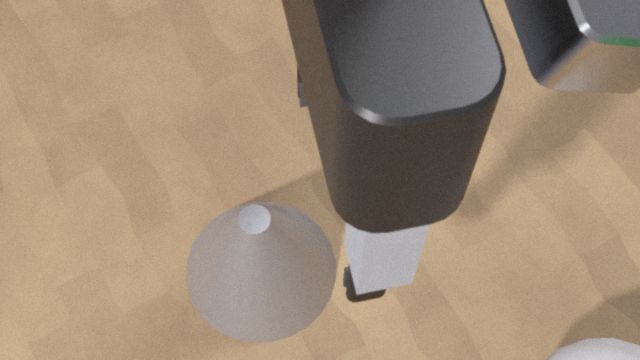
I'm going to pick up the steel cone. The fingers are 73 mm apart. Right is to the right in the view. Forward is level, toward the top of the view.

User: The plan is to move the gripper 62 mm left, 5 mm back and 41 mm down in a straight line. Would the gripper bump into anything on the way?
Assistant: No.
